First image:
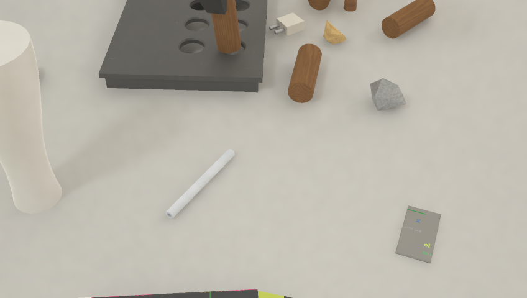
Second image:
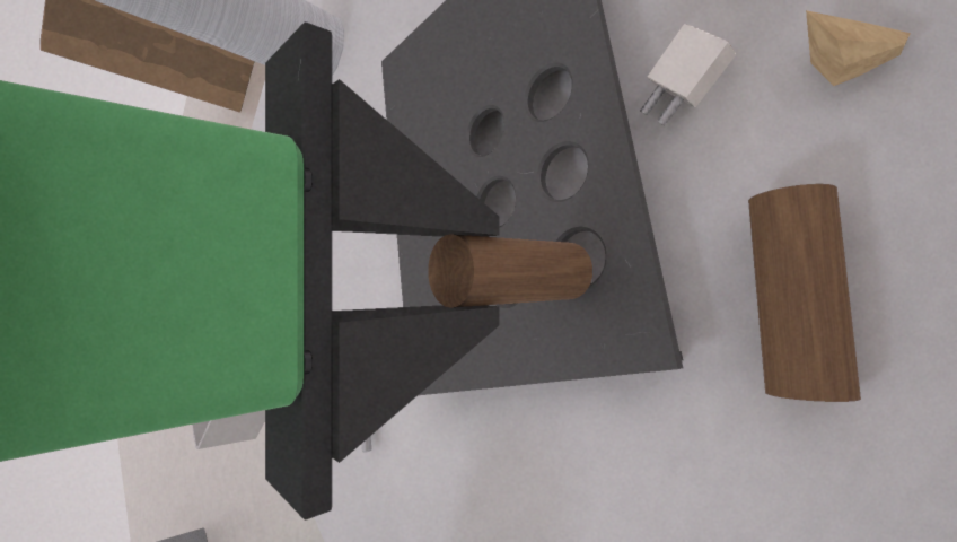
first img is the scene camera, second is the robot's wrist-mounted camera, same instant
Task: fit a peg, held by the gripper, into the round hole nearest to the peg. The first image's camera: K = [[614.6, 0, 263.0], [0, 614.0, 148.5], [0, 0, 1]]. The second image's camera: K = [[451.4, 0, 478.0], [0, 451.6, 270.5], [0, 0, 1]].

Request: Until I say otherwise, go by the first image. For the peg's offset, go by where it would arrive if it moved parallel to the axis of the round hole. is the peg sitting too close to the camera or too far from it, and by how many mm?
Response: too close to the camera, 4.1 mm

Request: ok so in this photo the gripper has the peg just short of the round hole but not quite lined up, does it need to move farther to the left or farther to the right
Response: farther to the right

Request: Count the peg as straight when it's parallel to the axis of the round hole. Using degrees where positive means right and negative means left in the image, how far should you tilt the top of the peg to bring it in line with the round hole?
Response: 5.5°

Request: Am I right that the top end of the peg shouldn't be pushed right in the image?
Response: No

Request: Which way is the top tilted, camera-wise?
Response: Toward the camera.

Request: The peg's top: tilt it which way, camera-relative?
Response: Away from the camera.
